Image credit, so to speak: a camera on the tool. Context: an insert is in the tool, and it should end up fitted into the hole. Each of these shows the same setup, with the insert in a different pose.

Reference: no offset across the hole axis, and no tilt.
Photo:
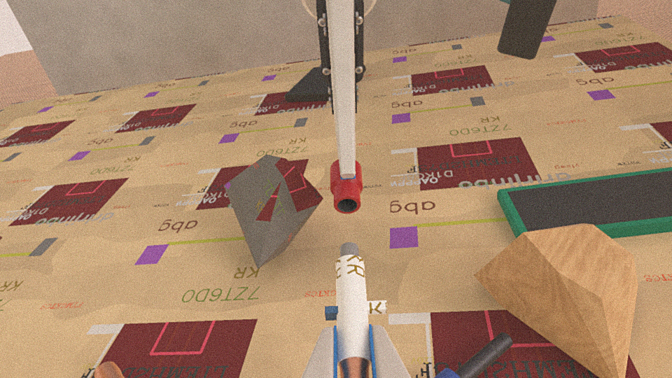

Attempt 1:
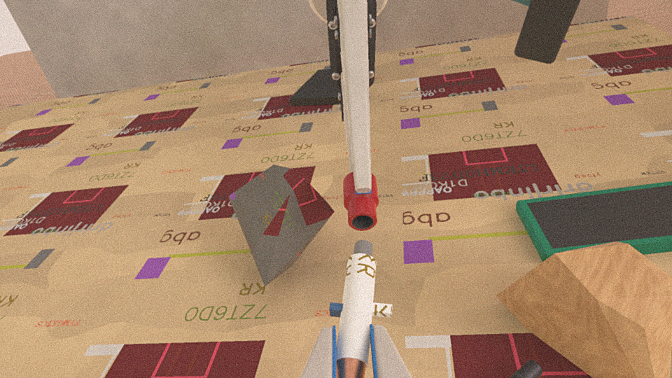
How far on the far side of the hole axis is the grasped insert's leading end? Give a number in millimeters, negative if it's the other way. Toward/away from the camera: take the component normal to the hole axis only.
2.9
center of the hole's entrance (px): (362, 222)

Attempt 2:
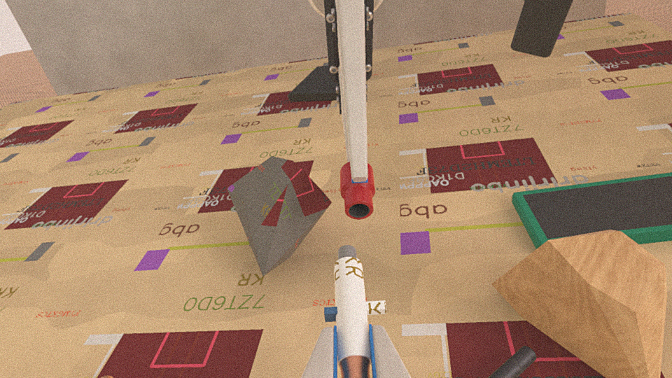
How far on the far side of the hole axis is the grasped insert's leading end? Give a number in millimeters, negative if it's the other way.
8.0
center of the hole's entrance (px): (359, 210)

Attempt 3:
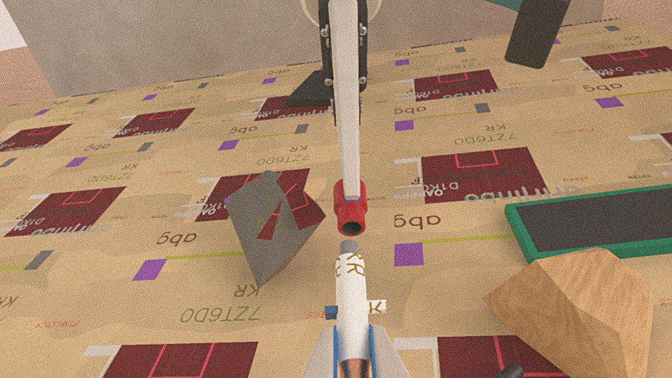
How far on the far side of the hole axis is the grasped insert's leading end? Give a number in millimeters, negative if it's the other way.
-3.4
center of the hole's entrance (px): (351, 228)

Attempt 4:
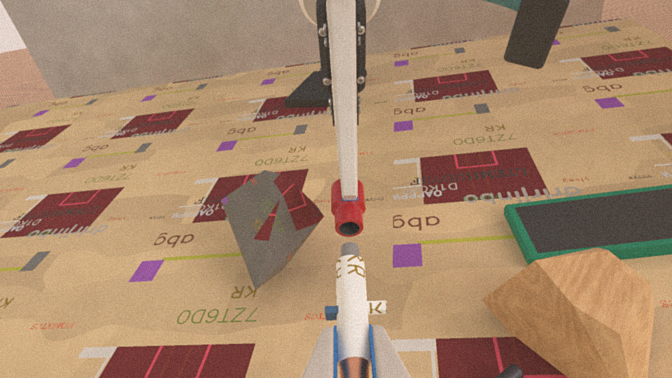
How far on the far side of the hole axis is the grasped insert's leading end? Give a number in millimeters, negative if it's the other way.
0.1
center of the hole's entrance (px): (349, 228)

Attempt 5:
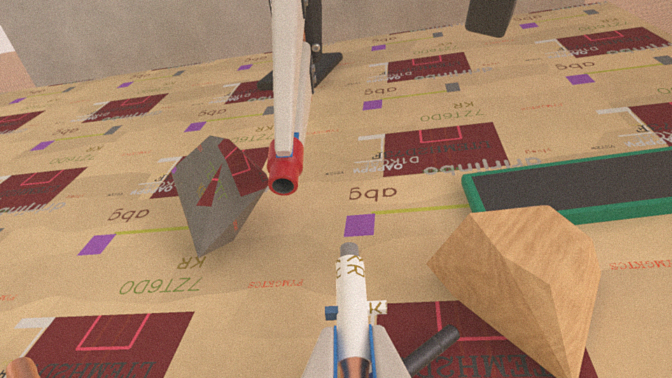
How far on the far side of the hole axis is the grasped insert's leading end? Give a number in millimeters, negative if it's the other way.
16.4
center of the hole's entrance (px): (283, 186)

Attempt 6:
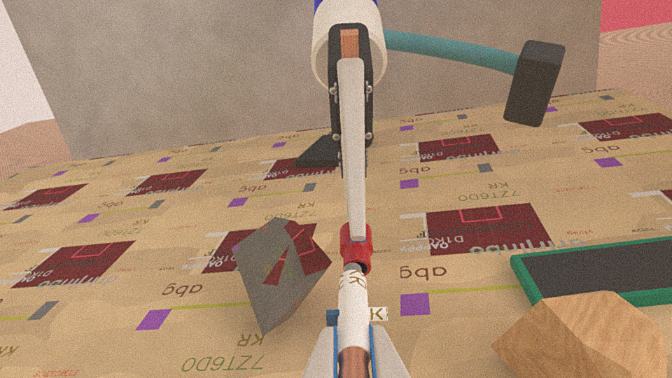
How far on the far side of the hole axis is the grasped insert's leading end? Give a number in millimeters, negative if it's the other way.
-2.7
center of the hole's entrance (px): (357, 268)

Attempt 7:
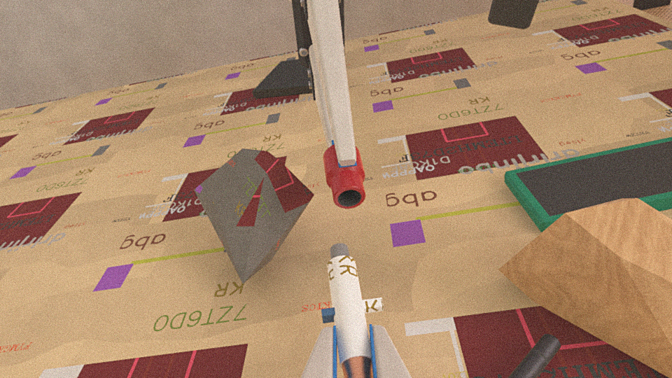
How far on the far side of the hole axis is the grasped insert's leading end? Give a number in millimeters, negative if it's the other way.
25.7
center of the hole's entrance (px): (349, 198)
